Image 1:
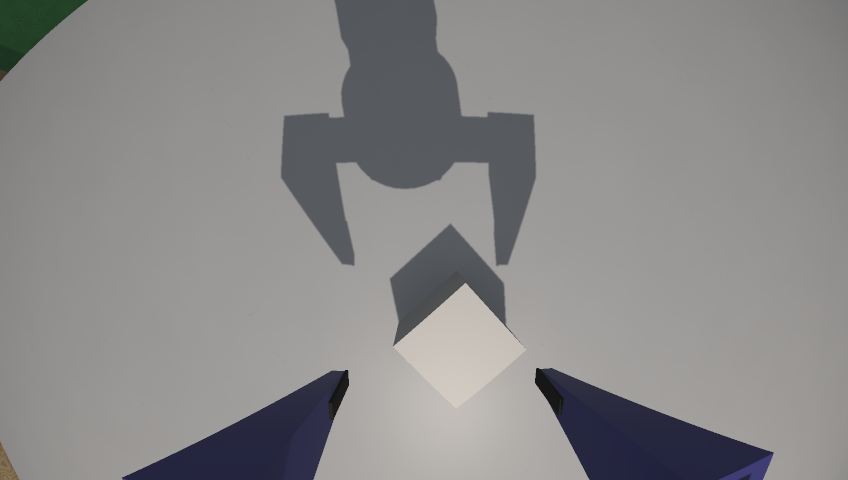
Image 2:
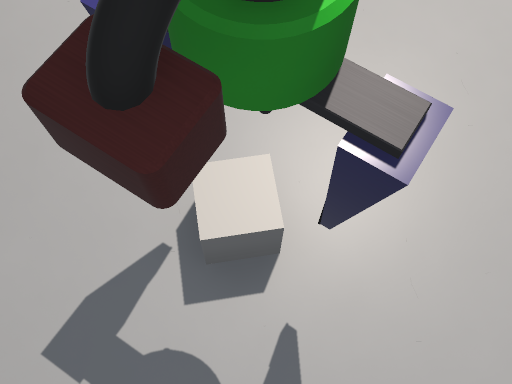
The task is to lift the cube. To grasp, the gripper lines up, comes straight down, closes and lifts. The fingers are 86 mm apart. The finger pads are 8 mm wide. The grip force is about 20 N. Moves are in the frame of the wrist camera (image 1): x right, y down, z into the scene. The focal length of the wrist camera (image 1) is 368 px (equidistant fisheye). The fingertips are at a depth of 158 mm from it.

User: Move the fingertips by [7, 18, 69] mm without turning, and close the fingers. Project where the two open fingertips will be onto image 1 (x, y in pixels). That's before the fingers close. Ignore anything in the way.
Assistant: [382, 366] and [514, 364]

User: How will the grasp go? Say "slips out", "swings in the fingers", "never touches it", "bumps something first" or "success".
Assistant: slips out
